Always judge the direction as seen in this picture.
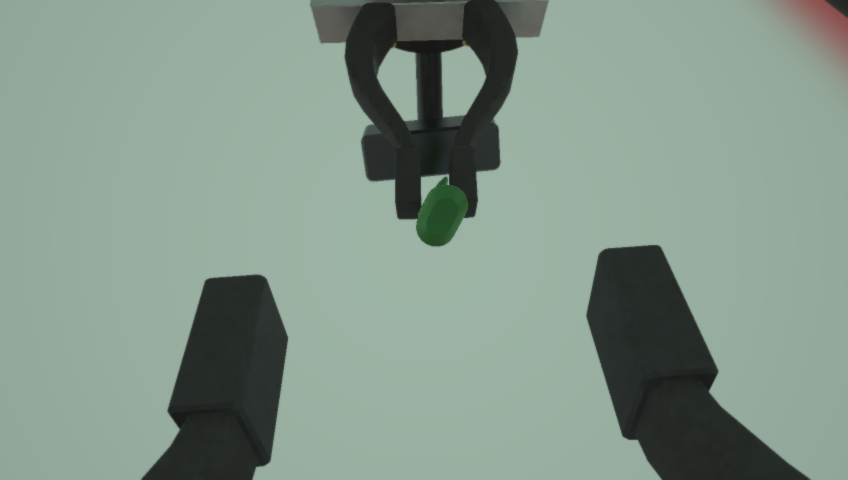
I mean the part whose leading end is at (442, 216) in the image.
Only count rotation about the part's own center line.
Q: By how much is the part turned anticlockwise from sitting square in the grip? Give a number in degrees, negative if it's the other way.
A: -30
